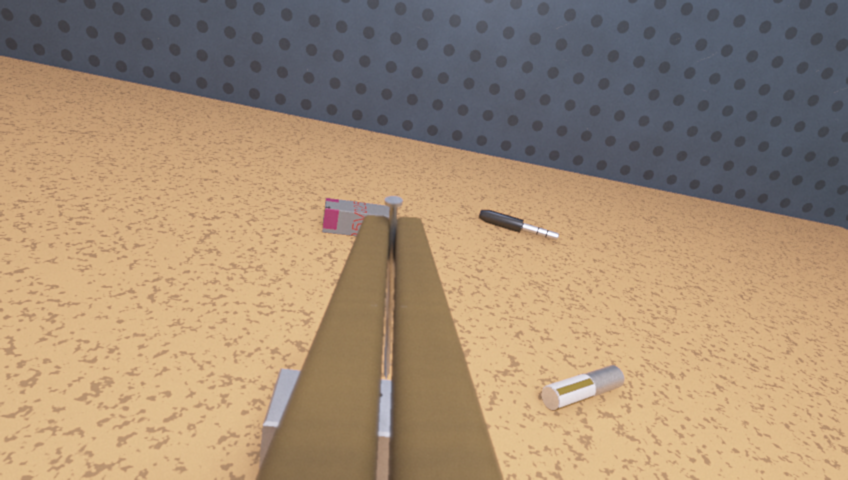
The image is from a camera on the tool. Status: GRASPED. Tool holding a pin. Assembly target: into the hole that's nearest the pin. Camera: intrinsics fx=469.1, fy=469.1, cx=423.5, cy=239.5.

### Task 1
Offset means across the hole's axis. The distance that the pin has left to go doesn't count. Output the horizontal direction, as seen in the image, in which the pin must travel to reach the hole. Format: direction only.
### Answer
left
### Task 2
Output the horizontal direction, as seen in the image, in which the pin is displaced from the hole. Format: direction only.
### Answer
right
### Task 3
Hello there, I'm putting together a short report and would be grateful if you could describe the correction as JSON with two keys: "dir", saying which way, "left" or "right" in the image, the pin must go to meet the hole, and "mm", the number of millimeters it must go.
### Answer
{"dir": "left", "mm": 1.2}
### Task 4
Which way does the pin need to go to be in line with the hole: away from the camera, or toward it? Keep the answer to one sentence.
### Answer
It needs to go away from the camera.
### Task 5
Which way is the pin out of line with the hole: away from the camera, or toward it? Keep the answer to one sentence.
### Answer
It is out of line toward the camera.
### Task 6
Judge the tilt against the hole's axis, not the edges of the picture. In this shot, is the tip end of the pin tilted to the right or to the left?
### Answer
It's tilted to the right.
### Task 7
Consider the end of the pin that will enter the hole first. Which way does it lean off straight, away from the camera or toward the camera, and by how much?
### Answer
Away from the camera, 7°
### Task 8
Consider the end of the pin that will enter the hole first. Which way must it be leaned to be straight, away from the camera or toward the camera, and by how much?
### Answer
Toward the camera, 7°
